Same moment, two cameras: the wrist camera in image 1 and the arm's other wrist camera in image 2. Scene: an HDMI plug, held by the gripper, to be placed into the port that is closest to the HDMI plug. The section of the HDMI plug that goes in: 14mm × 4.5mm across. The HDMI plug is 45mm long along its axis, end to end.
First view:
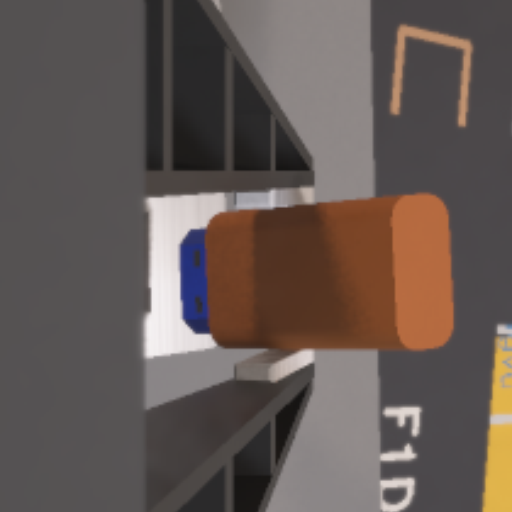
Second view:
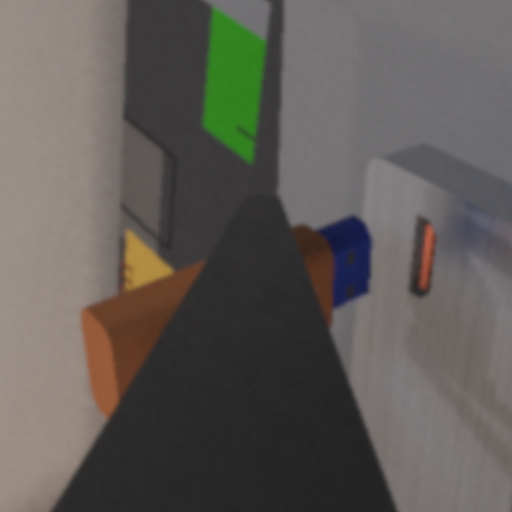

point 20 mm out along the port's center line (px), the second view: x=327, y=297
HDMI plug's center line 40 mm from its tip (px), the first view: x=393, y=272
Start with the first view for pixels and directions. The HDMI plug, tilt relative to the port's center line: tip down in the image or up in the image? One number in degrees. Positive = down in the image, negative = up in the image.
5
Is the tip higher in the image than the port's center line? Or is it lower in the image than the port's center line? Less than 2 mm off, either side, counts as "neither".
neither
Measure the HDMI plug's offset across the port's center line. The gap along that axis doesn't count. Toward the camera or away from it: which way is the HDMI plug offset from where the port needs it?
Away
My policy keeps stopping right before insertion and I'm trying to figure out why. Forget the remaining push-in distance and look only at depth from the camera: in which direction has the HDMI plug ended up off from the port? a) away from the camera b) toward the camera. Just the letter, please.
a
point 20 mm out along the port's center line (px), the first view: x=213, y=270
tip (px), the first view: x=194, y=281
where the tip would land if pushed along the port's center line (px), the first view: x=154, y=277
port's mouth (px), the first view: x=133, y=263
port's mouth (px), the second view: x=422, y=259
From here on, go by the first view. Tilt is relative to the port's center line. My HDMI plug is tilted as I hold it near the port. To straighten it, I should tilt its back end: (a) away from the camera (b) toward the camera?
b
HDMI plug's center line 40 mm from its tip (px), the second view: x=134, y=355
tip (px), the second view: x=363, y=259
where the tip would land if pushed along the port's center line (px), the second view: x=411, y=240
